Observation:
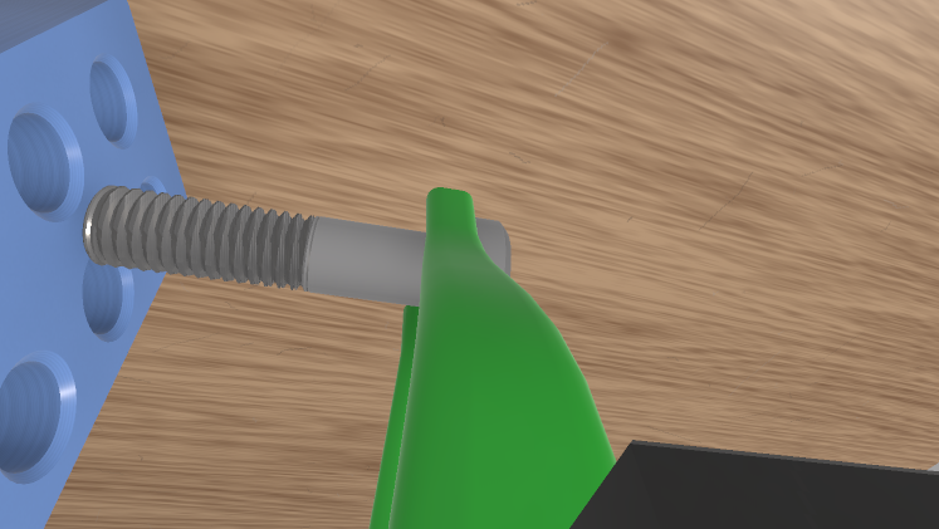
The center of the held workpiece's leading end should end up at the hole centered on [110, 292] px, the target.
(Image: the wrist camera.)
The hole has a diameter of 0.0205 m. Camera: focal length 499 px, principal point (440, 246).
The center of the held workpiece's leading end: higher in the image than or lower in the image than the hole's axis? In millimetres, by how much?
16.7 mm higher
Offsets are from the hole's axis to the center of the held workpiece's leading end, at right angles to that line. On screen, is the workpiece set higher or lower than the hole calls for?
higher
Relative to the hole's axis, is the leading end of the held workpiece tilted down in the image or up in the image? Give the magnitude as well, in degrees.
11° up
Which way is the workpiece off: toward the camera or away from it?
Toward the camera, 4.7 mm.
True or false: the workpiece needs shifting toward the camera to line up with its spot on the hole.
False
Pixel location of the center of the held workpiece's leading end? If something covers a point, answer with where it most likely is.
(105, 224)
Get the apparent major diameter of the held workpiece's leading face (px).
75
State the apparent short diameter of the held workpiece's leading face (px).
41
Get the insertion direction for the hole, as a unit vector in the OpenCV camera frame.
[-0.99, 0.05, -0.13]
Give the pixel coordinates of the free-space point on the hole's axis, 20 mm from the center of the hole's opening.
(195, 287)
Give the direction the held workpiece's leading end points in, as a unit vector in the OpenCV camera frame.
[-0.98, -0.15, -0.13]
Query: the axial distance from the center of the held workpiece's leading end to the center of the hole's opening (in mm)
1.9
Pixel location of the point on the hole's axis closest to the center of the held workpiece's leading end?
(119, 292)
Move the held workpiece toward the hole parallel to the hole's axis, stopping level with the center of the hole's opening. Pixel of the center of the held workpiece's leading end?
(96, 224)
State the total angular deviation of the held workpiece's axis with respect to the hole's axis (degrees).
11
